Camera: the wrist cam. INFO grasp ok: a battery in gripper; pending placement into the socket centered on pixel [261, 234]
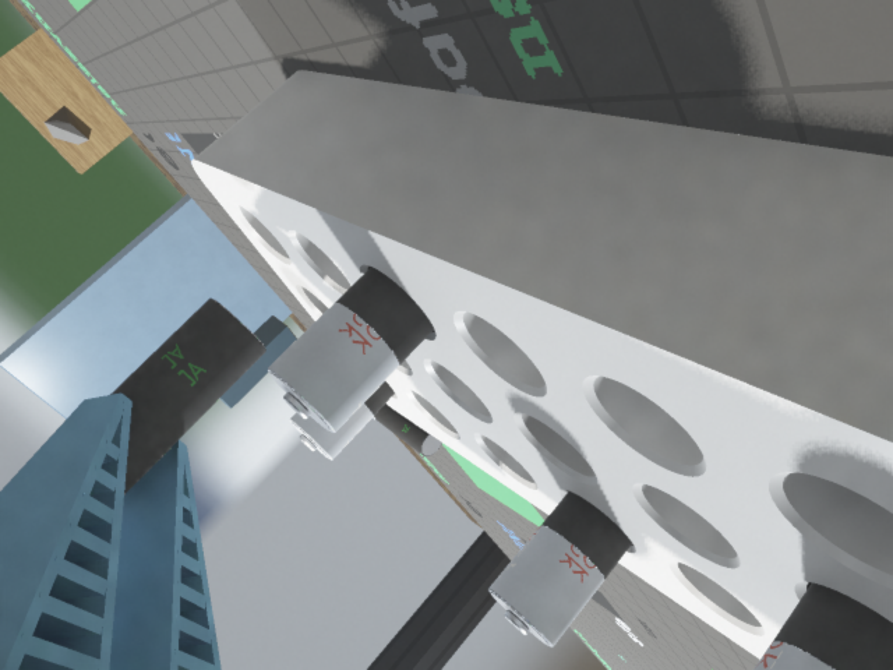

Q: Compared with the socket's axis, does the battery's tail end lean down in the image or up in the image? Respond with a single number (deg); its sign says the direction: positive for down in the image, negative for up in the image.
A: 1
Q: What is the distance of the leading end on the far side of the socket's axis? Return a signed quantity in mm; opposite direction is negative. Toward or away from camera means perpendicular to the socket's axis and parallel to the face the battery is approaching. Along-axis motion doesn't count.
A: -12.3
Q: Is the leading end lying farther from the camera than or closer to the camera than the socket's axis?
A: closer
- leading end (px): (239, 323)
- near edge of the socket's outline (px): (266, 229)
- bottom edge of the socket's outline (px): (287, 261)
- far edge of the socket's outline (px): (257, 240)
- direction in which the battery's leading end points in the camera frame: [0.66, -0.72, 0.23]
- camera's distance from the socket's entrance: 16.1 cm
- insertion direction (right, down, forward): [0.66, -0.70, 0.27]
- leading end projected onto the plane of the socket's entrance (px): (304, 261)
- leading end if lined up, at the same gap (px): (199, 291)
